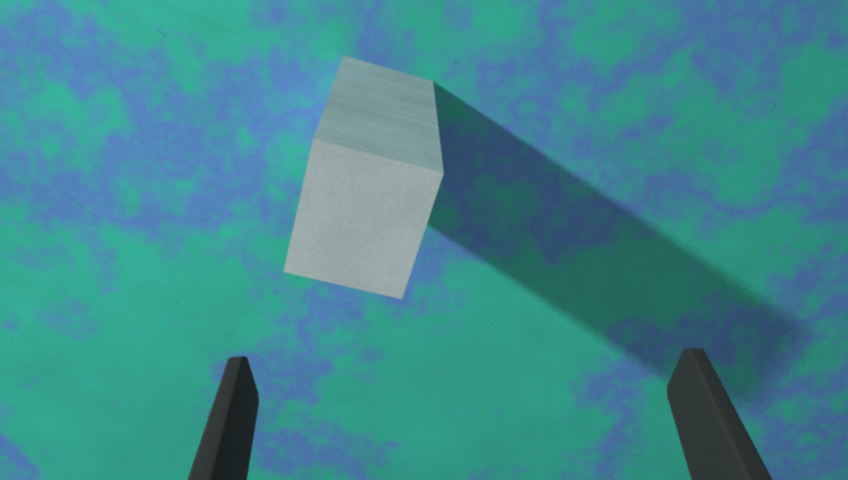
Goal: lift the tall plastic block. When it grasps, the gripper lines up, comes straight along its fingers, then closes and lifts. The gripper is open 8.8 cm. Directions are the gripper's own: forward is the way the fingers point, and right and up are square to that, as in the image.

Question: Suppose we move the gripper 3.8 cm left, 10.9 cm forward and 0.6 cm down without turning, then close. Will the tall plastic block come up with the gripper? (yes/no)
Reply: yes

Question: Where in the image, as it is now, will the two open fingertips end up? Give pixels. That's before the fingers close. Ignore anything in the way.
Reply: (195, 111) and (459, 108)

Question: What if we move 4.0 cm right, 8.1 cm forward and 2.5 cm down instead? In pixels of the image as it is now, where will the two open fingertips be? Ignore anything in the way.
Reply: (432, 208) and (703, 203)

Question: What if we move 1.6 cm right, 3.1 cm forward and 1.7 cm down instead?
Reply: (347, 311) and (684, 305)

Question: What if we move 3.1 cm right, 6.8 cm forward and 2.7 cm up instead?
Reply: (401, 85) and (745, 81)

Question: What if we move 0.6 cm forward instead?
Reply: (255, 353) and (664, 346)

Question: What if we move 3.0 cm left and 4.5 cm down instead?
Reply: (165, 479) and (510, 472)

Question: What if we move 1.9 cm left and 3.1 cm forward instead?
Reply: (194, 267) and (557, 261)

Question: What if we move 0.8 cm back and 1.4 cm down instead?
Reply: (258, 446) and (669, 438)
